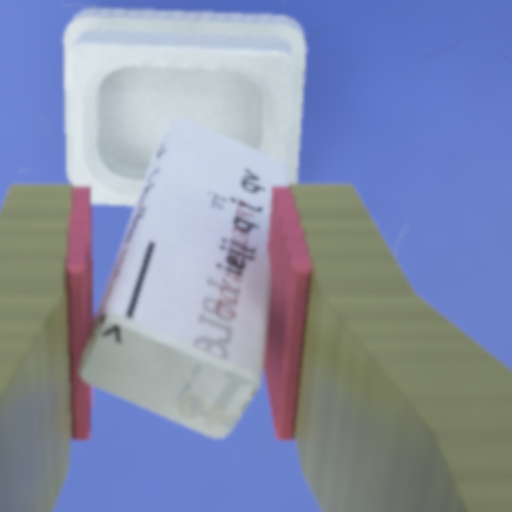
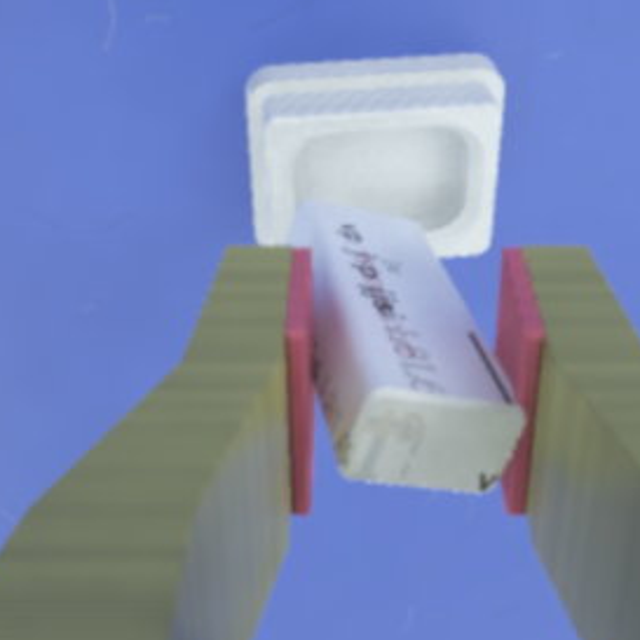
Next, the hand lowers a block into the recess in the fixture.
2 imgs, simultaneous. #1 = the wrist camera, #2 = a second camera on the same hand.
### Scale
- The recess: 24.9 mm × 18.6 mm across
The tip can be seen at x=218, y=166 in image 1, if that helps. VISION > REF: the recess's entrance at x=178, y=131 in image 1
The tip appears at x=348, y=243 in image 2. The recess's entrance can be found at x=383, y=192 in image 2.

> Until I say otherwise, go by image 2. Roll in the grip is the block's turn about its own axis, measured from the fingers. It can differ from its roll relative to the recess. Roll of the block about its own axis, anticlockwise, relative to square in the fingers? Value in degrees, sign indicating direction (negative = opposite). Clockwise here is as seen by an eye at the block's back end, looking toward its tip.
-19.4
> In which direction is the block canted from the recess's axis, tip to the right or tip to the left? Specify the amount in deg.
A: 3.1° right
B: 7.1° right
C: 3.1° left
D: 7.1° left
D
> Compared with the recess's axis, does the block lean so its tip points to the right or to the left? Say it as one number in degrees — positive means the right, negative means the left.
-7.1
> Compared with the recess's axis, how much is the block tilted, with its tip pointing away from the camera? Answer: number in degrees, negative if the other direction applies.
6.9
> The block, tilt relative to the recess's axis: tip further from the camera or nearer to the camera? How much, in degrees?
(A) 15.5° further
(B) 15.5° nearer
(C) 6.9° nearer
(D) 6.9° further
D
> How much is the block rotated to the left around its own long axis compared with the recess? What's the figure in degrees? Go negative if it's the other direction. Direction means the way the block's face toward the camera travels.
-20.8
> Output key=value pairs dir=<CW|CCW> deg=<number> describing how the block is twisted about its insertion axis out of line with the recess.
dir=CW deg=20.8
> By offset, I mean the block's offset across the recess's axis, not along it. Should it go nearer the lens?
No
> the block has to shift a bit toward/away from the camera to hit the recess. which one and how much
away, 1.2 mm
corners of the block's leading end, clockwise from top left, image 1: x=176, y=117, x=286, y=163, x=258, y=214, x=152, y=169
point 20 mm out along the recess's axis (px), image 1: x=166, y=197
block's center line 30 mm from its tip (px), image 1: x=179, y=324
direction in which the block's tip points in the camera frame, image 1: [0.22, -0.46, 0.86]
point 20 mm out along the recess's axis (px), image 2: x=408, y=288
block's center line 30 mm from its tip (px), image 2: x=413, y=392
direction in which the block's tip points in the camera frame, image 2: [-0.22, -0.38, 0.90]
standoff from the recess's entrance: 10.5 mm
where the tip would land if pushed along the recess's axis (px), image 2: x=339, y=195
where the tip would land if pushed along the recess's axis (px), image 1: x=220, y=134
